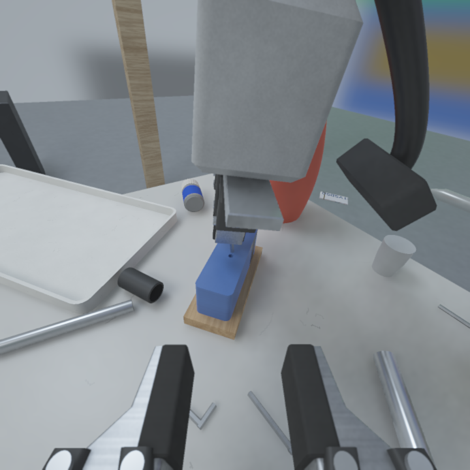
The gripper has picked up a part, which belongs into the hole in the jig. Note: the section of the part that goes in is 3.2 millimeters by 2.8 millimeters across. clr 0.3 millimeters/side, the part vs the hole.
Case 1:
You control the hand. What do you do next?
Swing the part's back end 7.1° right, pivoting on its tip. Roll it 20.7° clockwise, as seen from its back end. Move the part 1 mm left and 4 mm toward the camera. Then slide it straight in.
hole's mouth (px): (230, 255)
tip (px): (232, 251)
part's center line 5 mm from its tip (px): (231, 246)
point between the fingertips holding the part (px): (227, 228)
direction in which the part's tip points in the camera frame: [0.06, 0.80, 0.60]
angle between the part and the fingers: 12.6°
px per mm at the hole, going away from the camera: 1.0

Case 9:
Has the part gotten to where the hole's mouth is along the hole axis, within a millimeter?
yes
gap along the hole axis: 0 mm
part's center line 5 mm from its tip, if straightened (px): (232, 246)
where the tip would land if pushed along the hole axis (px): (232, 252)
